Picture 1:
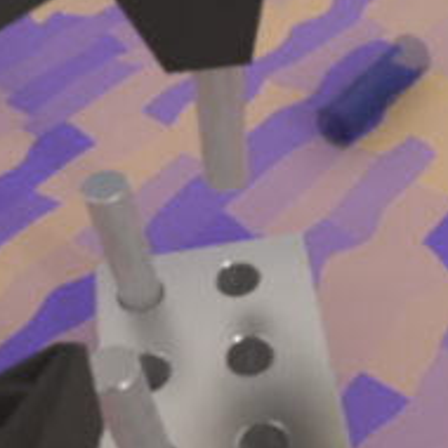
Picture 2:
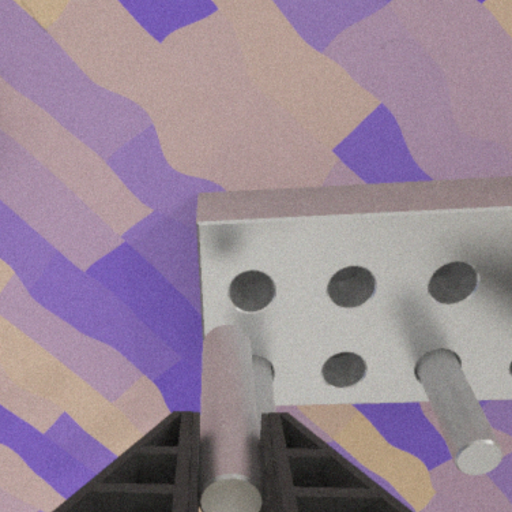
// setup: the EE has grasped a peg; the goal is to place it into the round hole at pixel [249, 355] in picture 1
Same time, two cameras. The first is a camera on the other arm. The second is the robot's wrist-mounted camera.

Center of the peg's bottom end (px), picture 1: (226, 178)
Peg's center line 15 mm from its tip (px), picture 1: (221, 123)
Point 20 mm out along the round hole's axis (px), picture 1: (238, 298)
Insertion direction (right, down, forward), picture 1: [0.05, 0.59, 0.81]
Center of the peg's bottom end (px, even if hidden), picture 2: (226, 345)
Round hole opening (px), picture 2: (351, 288)
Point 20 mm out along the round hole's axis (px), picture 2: (365, 331)
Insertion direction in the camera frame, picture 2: [0.05, -0.60, 0.80]
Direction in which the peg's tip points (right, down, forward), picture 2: [0.05, -0.54, 0.84]
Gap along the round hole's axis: 26.2 mm
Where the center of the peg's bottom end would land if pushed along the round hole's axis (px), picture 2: (225, 287)
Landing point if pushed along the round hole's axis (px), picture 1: (240, 258)
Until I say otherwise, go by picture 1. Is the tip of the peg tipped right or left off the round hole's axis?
Left
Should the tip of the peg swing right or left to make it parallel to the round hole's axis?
Right
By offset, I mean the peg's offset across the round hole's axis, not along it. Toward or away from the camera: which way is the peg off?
Away from the camera
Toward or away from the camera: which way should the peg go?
Toward the camera
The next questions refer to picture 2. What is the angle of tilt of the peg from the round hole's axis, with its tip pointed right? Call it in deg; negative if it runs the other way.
-1
